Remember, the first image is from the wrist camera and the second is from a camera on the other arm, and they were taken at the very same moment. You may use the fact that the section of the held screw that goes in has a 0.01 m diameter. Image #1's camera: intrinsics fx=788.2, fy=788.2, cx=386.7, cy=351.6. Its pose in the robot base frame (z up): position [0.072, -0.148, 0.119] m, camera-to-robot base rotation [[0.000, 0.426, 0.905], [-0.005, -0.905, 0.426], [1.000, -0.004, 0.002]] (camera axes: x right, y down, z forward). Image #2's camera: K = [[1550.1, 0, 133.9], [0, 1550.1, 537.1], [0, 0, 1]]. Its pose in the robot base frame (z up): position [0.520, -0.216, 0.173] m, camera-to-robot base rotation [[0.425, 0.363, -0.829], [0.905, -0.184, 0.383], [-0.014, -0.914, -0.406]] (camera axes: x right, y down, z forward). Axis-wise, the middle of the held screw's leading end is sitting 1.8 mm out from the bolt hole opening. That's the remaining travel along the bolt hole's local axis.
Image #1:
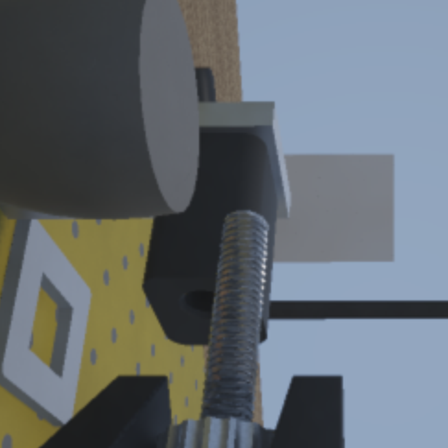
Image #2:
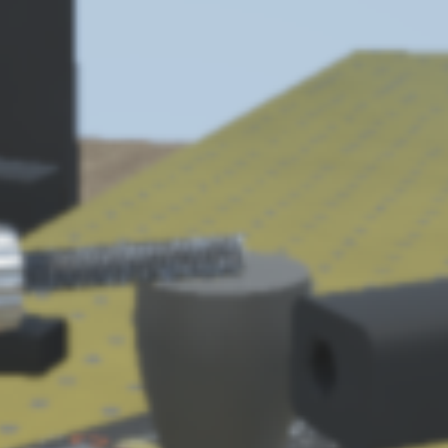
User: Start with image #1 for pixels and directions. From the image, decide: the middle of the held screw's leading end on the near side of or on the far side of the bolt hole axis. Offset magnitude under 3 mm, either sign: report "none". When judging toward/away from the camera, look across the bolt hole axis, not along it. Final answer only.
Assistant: near side
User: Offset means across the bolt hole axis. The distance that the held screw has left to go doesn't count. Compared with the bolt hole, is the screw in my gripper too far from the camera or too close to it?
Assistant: It's too close to the camera.
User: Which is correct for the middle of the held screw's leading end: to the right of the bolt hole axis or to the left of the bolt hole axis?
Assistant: right
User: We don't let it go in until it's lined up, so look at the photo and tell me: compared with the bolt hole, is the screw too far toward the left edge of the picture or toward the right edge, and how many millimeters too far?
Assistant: Toward the right edge, 7.0 mm
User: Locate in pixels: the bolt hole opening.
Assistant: (206, 305)
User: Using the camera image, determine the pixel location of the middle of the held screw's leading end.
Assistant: (245, 224)
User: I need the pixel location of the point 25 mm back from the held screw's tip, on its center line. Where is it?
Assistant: (236, 319)
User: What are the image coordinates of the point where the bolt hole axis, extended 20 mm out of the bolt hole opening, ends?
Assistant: (198, 374)
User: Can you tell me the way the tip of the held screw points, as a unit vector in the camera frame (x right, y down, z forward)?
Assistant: [-0.02, -0.85, 0.53]
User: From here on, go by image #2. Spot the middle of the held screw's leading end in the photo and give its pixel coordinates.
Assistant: (237, 255)
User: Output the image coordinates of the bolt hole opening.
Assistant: (319, 367)
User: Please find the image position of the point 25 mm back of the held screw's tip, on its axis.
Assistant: (132, 264)
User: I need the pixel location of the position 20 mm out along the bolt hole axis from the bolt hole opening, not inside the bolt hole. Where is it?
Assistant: (233, 379)
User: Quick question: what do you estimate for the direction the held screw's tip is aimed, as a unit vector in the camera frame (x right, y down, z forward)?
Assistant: [0.95, -0.13, 0.29]
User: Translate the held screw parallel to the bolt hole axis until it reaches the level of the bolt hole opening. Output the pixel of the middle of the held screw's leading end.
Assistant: (244, 254)
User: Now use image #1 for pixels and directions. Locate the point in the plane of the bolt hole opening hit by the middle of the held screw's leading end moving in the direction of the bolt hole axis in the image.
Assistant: (246, 218)
